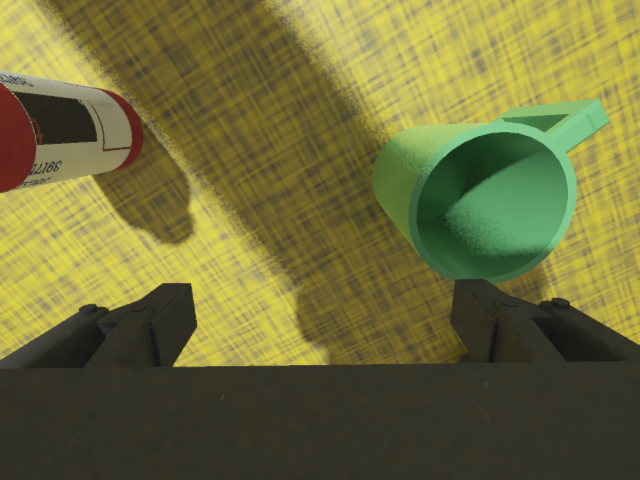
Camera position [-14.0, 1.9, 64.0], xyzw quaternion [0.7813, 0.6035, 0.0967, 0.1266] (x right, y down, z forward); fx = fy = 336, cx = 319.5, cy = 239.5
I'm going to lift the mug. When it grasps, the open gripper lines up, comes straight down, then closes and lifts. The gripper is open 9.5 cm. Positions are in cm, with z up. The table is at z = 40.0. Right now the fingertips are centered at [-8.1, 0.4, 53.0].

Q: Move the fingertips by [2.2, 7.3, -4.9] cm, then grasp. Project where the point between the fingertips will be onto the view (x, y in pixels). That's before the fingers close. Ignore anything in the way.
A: [472, 260]

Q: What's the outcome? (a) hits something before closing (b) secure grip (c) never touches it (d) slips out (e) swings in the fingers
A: d

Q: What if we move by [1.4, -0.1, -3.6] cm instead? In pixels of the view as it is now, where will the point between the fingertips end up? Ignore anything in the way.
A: [327, 291]

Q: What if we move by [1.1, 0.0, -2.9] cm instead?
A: [328, 291]
